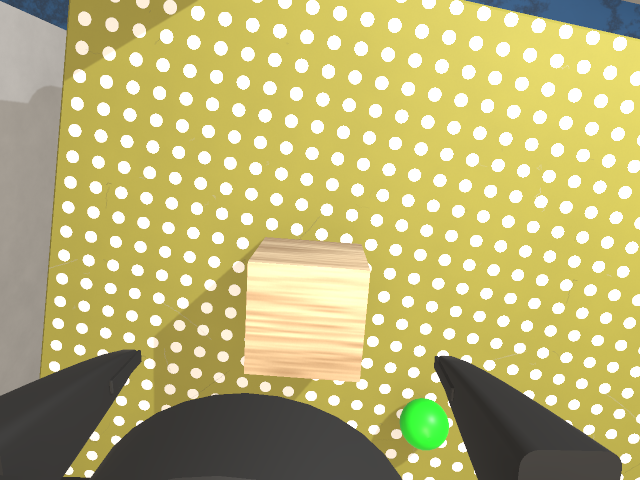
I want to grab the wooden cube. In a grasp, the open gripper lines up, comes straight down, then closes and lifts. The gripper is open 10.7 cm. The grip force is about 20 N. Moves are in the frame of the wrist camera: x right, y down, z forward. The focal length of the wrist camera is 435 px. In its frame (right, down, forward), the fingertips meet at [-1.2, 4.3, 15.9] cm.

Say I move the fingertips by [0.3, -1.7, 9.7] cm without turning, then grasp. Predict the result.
It's held firmly, and lifts cleanly.

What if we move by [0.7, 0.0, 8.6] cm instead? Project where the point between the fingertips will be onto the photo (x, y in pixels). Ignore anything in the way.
[310, 316]

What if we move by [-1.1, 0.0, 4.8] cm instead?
[270, 331]

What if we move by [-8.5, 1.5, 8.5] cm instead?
[146, 344]

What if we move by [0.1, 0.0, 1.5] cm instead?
[292, 348]
